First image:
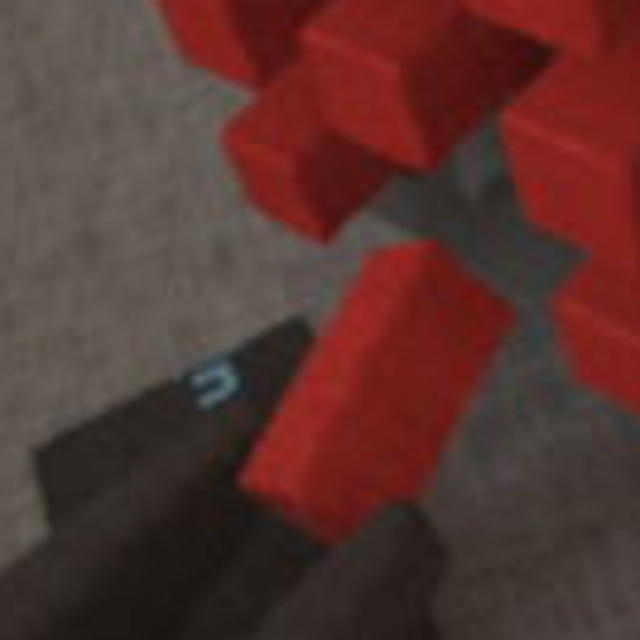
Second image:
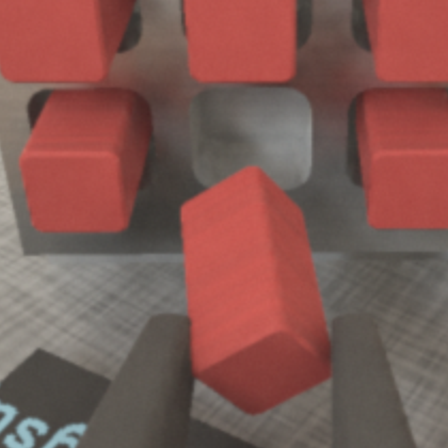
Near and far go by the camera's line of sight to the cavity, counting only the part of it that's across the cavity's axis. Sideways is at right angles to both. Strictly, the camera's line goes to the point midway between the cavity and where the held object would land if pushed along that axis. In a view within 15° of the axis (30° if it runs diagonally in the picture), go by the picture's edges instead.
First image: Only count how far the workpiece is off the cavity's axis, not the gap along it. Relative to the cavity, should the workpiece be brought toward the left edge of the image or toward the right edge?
It should be brought toward the left edge.
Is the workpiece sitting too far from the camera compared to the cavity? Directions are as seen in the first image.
Yes
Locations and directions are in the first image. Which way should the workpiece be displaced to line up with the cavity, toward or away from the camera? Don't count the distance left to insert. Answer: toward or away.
toward
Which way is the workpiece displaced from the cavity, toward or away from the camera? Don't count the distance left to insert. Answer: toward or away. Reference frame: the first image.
away
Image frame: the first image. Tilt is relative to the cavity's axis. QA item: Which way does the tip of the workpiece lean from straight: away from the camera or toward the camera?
The tip leans 2° toward the camera.
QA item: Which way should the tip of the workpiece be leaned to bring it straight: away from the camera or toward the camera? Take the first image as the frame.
The tip should be leaned 2° away from the camera.
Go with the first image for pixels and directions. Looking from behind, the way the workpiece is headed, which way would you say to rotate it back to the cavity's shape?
Clockwise.
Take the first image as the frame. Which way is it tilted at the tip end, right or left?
left
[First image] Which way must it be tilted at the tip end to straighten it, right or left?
right
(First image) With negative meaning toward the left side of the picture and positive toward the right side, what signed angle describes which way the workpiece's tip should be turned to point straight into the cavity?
+11°
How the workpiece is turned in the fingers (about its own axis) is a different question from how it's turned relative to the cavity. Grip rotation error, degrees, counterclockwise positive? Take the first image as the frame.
+31°
